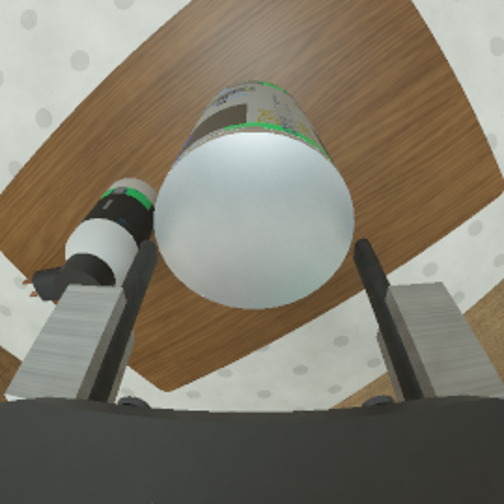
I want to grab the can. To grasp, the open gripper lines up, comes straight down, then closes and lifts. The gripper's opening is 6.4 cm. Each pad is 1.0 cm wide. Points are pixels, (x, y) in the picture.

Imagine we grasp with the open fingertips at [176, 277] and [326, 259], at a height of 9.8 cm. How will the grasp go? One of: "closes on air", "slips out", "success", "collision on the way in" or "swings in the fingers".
slips out
